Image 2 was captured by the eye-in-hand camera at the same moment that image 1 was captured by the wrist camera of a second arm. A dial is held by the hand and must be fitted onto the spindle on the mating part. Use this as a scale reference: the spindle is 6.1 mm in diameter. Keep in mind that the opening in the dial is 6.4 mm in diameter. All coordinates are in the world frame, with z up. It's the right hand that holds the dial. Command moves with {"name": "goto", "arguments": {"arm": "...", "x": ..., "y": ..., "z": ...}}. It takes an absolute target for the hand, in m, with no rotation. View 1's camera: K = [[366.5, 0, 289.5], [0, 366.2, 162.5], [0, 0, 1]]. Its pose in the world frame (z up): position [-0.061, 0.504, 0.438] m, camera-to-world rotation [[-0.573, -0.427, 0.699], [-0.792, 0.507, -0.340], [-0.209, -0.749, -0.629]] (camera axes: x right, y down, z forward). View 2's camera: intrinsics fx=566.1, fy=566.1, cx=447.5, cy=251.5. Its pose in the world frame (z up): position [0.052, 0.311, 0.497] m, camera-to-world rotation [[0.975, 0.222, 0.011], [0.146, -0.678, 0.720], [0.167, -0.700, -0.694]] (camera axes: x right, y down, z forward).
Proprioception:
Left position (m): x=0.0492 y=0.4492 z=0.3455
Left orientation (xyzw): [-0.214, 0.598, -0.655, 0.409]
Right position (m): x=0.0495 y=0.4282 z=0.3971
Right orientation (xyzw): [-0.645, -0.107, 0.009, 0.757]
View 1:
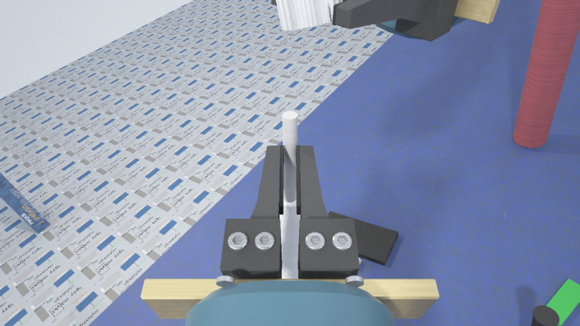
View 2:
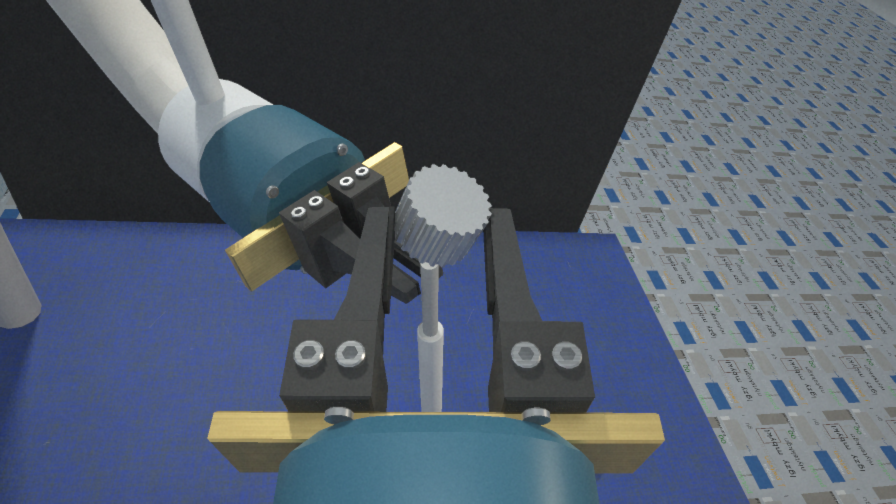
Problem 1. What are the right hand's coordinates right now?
x=0.0495 y=0.4282 z=0.3971
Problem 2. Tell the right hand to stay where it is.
{"name": "goto", "arguments": {"arm": "right", "x": 0.0495, "y": 0.4282, "z": 0.3971}}
